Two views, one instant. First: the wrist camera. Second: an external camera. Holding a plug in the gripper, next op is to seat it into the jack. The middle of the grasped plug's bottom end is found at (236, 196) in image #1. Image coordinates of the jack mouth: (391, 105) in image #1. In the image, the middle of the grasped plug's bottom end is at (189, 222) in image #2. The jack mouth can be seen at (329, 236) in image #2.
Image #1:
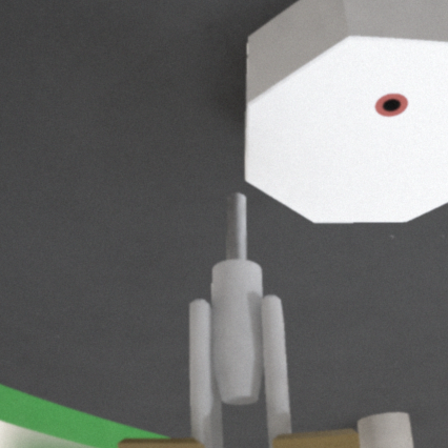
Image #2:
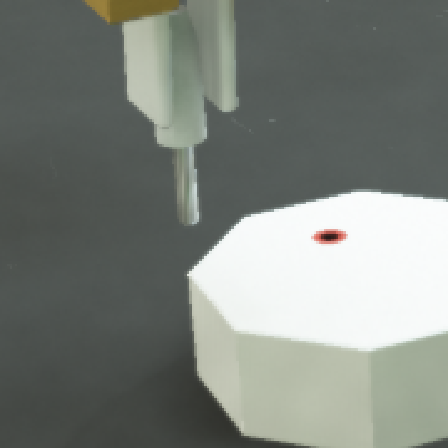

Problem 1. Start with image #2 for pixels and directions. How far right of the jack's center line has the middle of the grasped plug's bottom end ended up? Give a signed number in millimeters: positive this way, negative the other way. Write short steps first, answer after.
Tip at (189, 222), jack at (329, 236)
Gap along the axis ≈ 16.4 mm
Pushed straight in, it lands at (196, 296)
Its miss has a component of 137.7 px left
Scale that way ≈ 4.89 px/mm
Offset = 137.7 / 4.89 = 28.2 mm
So: -28.2
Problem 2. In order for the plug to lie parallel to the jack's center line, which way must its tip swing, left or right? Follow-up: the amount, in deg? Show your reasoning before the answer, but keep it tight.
Tip at (189, 222)
30 mm back along its center line: (176, 79)
If it were straight, that would be at (176, 79)
The difference has a component of 0.0 px right
At about 5.27 px/mm, that's 0.0 / 5.27 = 0.0 mm
Its tail end leans asin(0.0 / 30) = 0° that way
So: 0 degrees
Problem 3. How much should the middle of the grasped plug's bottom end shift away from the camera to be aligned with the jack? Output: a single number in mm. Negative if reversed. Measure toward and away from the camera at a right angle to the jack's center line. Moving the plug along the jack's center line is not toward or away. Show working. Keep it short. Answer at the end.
Image #2: tip at (189, 222), jack at (329, 236)
Image #1: tip at (236, 196), jack at (391, 105)
Let g be the gap along the axis, d the offset away from image #2's camera, and s the offset to the right in image #2
s ≈ -28.2 mm
In image #2 it looks 4.5 mm out along the axis: 0.9 g + 0.43 d + 0.02 s = 4.5
In image #1 it looks 11.2 mm out along the axis: 0.73 g - 0.52 d + 0.45 s = 11.2
Solving: g = 16.5 mm, d = -22.8 mm
So: 22.8
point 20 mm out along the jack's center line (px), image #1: (407, 175)
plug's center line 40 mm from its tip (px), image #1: (239, 378)
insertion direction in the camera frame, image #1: [-0.09, -0.82, 0.57]
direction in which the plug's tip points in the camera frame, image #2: [0.05, 0.90, 0.44]
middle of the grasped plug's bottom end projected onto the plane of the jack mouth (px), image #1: (237, 138)
